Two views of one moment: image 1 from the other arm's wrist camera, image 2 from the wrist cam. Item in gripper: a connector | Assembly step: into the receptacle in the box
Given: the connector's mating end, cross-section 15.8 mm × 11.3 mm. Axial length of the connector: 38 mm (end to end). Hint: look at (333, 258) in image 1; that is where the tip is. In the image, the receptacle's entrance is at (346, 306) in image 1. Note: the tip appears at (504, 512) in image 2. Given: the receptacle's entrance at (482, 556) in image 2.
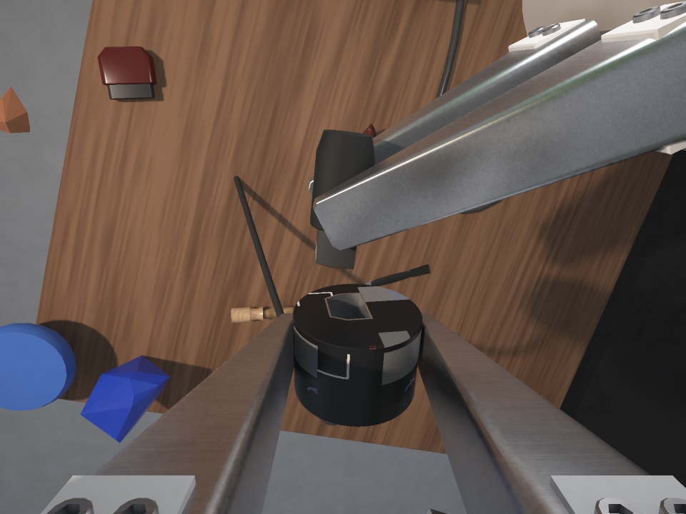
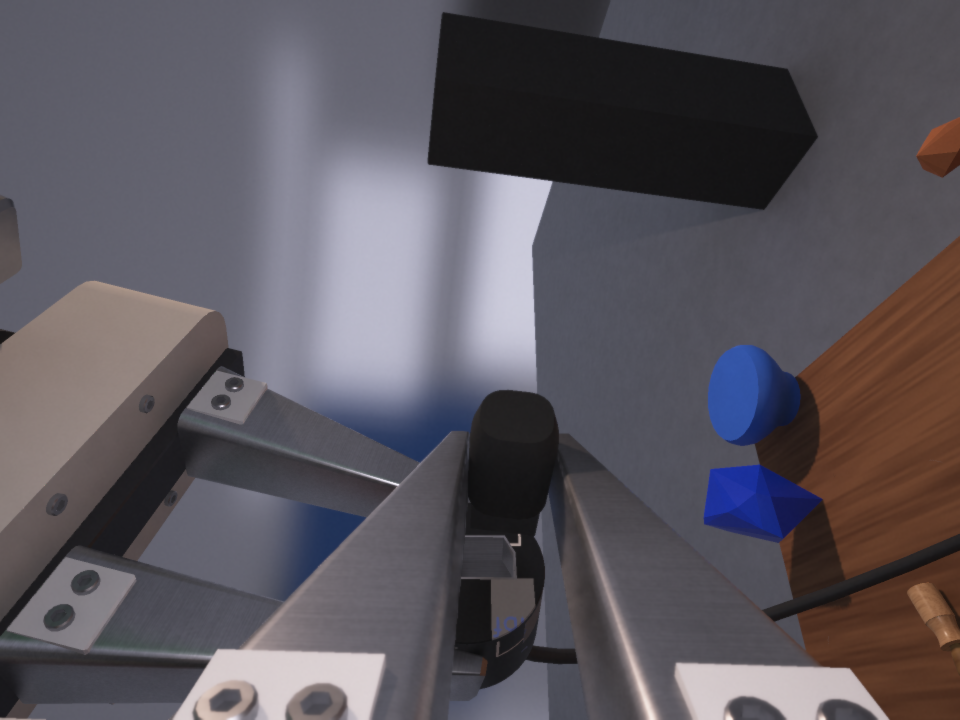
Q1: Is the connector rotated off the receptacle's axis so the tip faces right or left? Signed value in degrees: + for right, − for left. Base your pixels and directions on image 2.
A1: -2

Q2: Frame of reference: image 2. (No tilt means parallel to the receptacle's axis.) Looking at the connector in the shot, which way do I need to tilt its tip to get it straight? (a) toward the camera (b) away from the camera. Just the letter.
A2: a

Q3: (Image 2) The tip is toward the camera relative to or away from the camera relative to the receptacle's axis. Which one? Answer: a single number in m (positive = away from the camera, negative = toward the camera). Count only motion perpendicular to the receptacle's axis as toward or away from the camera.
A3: 0.0040

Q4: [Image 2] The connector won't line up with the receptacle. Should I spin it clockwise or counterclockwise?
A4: Spin it 6° counterclockwise.

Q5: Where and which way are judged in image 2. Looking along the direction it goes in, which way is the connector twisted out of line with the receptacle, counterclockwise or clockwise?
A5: It's twisted 6° clockwise out of line.
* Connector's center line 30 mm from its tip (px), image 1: (344, 161)
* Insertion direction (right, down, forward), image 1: [-0.03, 0.92, 0.38]
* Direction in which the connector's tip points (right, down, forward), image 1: [-0.11, 0.93, 0.34]
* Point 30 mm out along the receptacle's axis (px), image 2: (484, 483)
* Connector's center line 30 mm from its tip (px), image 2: (514, 438)
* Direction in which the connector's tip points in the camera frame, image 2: [-0.04, 0.70, 0.71]
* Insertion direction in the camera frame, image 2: [-0.01, 0.76, 0.65]
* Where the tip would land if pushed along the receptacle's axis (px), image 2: (502, 544)
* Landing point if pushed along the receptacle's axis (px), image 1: (332, 299)

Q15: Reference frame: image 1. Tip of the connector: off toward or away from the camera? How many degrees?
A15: Toward, 2°

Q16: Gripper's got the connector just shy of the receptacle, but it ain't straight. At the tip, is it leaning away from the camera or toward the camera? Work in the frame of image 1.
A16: Toward
